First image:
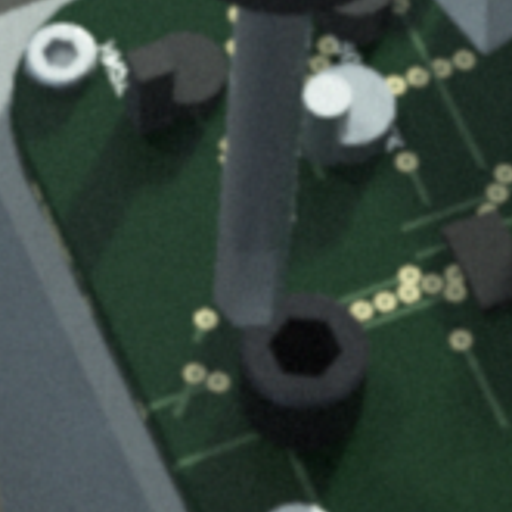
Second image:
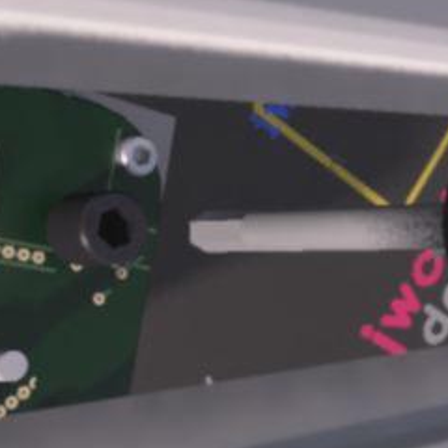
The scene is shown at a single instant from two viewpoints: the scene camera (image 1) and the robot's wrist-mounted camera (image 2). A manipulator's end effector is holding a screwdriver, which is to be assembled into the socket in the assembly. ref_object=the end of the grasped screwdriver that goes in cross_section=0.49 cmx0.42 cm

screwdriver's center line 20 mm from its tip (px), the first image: x=262, y=143
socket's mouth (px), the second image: x=116, y=227
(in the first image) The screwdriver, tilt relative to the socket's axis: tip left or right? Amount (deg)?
left, 1°
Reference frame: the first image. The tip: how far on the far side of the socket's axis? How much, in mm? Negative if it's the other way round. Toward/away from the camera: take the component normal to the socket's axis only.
-2.2
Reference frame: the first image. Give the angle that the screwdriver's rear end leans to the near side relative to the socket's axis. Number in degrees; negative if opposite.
-2
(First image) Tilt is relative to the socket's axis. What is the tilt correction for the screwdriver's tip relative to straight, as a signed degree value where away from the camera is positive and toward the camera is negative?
+2°
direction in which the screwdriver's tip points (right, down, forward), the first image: [-0.09, 0.50, 0.86]
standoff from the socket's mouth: 10.2 mm
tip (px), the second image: x=204, y=231
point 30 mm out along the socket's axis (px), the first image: x=317, y=128
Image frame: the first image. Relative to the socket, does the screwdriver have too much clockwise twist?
No.
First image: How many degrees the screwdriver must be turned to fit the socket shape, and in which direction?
13° clockwise
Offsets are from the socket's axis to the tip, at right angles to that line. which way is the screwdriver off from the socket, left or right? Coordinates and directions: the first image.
left
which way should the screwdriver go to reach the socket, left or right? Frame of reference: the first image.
right
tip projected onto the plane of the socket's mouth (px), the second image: x=149, y=233
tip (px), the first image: x=248, y=300
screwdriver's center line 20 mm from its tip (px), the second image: x=316, y=228
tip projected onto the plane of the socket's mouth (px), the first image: x=245, y=371
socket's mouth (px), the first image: x=304, y=347
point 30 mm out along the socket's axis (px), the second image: x=288, y=219
